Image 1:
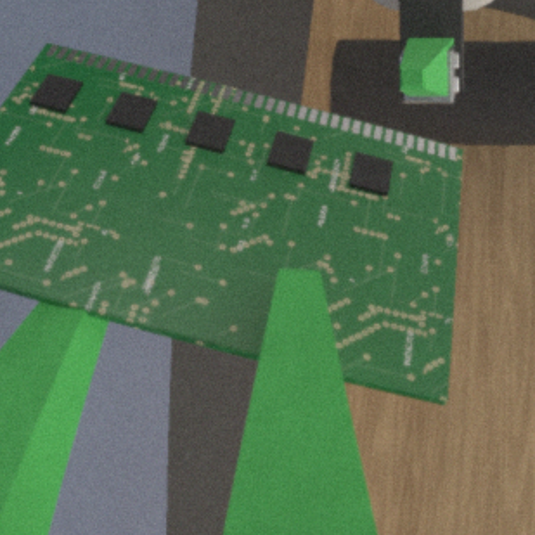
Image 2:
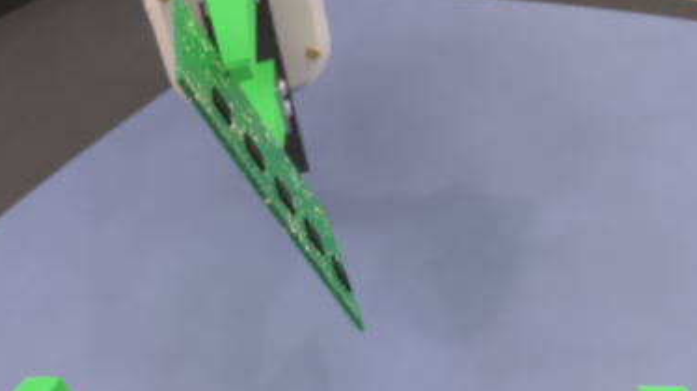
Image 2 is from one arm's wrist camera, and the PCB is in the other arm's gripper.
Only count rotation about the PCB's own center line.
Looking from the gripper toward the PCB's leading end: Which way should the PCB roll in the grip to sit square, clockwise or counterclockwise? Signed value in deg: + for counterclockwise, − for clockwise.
17
